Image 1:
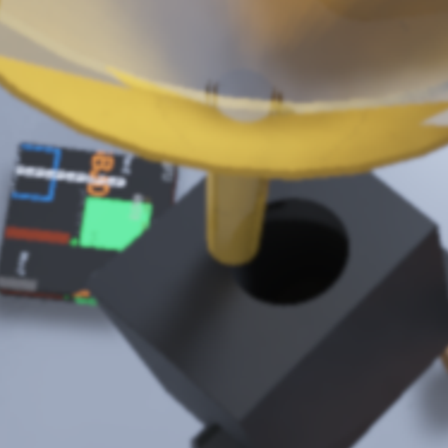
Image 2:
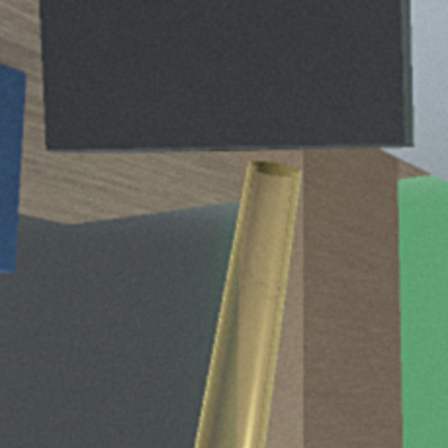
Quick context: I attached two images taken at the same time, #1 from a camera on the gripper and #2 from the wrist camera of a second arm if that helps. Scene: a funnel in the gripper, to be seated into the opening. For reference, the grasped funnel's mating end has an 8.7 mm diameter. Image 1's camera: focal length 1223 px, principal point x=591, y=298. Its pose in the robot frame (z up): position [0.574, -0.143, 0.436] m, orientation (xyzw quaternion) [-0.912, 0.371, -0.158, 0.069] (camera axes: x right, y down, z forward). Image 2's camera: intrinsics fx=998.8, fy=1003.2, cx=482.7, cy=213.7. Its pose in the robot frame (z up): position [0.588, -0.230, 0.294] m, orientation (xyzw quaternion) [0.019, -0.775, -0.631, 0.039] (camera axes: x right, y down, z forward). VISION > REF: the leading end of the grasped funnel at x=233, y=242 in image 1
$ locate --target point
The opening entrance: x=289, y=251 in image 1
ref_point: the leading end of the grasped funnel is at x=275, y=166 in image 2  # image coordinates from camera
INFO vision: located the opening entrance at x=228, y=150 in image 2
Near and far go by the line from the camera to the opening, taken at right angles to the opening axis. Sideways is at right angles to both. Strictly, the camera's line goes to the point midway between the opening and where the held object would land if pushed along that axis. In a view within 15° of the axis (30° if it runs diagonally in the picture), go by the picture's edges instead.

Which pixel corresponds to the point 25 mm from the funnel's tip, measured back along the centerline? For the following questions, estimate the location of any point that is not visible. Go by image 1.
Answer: x=239, y=155
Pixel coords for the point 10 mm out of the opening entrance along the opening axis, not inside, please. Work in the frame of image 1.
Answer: x=276, y=218
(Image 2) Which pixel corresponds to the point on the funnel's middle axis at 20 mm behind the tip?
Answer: x=251, y=317
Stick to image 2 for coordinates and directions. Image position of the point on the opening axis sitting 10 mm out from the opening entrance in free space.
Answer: x=231, y=229
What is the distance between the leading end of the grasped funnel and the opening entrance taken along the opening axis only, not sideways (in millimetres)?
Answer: 2.3
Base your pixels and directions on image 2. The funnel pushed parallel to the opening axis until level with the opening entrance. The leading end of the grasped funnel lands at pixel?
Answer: x=274, y=149
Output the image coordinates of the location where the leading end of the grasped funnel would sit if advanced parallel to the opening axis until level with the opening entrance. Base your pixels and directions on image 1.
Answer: x=236, y=249
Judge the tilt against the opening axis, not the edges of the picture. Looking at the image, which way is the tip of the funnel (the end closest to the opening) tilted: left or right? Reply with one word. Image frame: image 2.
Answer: right
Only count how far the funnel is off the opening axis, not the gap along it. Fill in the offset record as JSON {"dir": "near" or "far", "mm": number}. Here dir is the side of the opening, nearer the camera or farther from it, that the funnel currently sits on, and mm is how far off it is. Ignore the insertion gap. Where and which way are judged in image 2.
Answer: {"dir": "far", "mm": 4.9}
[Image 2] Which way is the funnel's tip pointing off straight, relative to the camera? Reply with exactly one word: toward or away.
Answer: away
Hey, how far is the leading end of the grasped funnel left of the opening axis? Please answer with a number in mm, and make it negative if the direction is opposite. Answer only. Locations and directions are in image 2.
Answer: -5.8
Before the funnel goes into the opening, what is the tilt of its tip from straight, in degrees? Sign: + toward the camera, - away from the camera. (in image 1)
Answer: -7°
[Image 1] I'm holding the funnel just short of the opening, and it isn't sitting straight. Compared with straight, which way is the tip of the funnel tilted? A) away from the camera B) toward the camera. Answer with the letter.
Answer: A
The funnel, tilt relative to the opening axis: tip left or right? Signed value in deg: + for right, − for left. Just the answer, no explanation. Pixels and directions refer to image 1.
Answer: -13
